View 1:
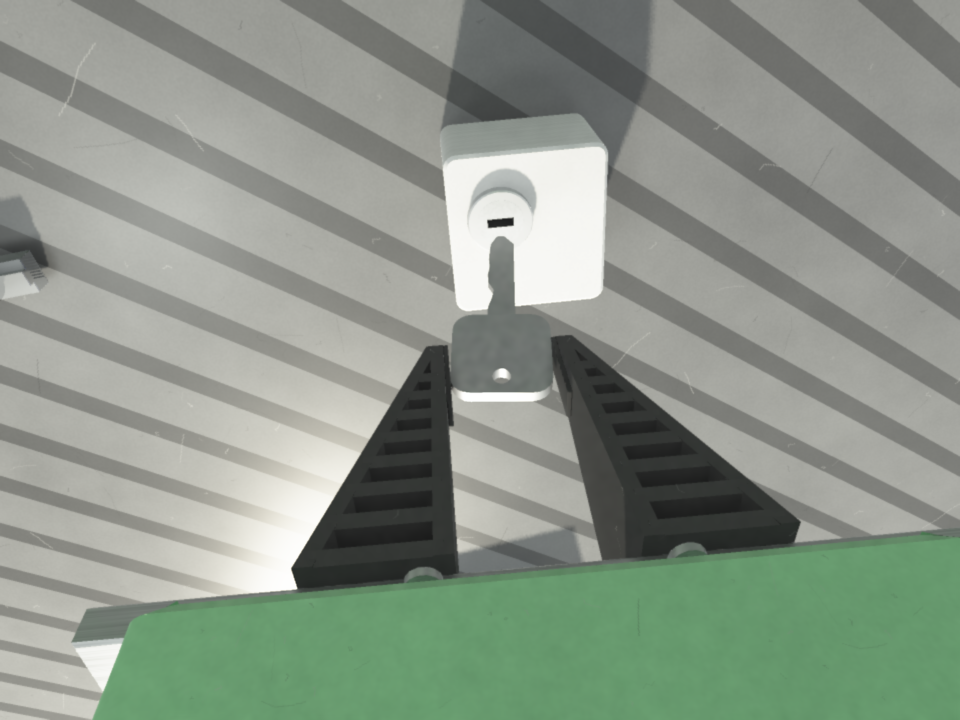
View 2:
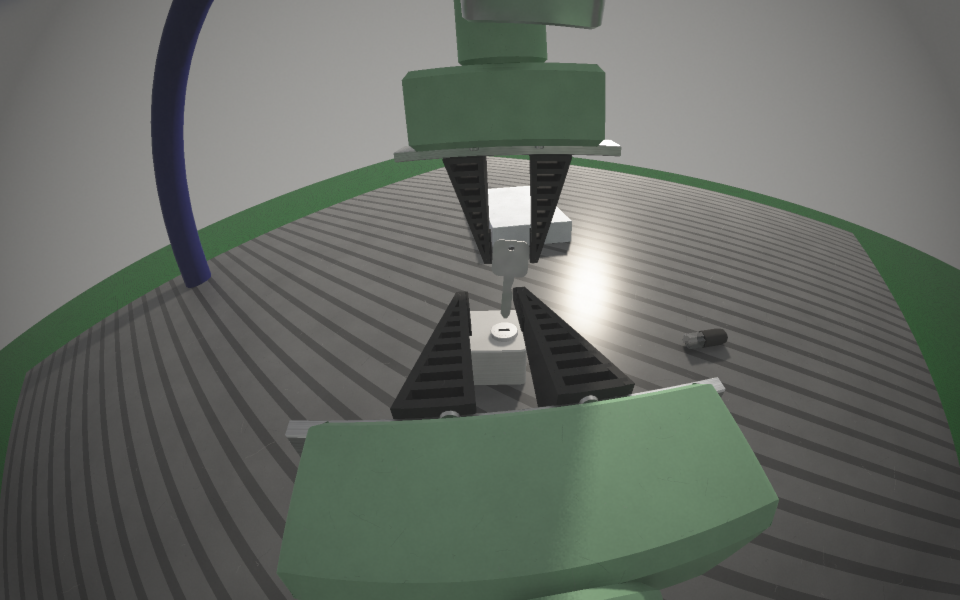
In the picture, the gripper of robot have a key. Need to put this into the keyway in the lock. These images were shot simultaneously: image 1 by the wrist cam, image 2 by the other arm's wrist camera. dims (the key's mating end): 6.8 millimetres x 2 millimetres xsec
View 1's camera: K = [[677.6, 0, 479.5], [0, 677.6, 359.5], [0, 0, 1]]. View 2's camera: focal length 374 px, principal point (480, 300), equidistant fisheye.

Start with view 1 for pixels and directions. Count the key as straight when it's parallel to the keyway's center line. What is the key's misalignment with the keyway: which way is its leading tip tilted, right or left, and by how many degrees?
Right, 9 degrees
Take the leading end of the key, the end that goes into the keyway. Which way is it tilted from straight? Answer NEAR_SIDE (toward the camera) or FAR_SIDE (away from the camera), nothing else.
NEAR_SIDE
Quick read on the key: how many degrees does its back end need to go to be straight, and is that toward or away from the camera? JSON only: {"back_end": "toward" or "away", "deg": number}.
{"back_end": "toward", "deg": 16}
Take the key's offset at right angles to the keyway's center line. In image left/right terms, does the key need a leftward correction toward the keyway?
No
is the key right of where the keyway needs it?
no
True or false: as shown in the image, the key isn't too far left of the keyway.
False
